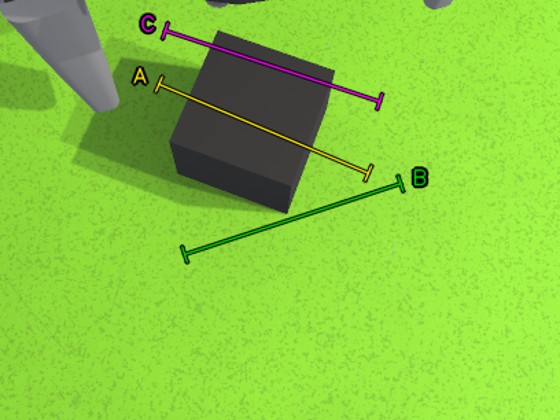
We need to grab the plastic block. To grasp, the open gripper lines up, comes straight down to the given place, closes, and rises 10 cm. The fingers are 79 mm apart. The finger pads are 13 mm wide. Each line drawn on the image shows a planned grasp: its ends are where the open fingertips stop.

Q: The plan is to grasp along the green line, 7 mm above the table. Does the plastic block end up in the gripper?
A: No.
